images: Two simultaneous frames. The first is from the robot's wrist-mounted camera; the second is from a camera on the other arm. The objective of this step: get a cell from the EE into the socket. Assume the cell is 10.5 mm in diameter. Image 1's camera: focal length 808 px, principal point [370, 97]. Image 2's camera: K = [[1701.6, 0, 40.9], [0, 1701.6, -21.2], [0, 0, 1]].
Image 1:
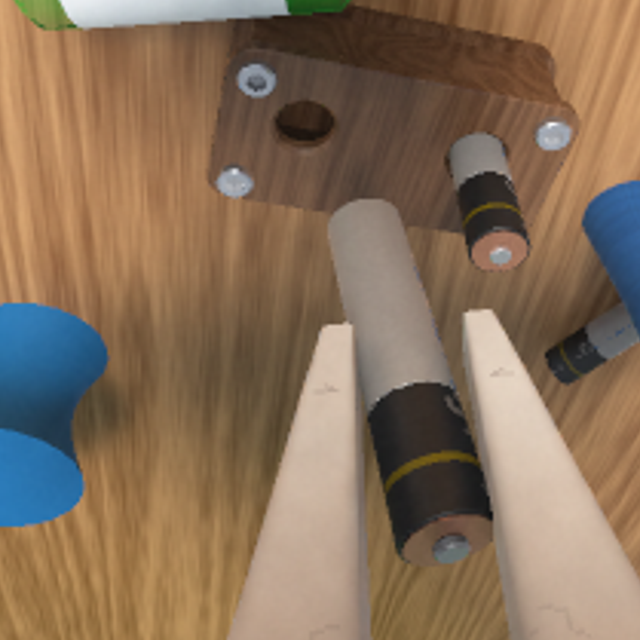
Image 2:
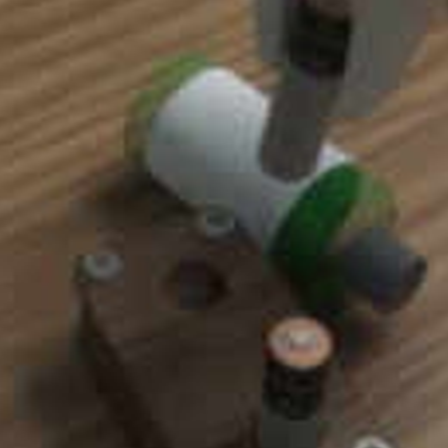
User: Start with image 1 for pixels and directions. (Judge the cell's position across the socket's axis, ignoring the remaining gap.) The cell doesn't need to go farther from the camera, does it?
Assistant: Yes, it does.

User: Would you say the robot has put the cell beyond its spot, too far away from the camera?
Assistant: No

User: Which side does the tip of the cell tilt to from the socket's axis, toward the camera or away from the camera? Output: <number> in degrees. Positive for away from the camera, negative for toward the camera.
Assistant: -1

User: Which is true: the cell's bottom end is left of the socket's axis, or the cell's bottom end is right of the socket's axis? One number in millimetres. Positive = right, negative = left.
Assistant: 9.2

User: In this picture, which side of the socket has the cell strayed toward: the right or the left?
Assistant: It has strayed toward the right.
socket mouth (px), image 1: [305, 128]
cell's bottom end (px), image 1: [363, 224]
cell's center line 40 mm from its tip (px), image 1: [438, 501]
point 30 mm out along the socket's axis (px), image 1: [301, 247]
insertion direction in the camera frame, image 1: [-0.05, -0.58, 0.81]
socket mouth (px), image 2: [197, 283]
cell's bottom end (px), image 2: [286, 158]
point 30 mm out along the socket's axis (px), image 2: [204, 175]
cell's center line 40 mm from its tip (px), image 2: [331, 9]
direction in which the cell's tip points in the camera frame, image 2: [-0.06, 0.65, 0.76]
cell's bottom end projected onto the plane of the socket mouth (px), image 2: [272, 287]
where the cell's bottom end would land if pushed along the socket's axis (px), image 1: [355, 81]
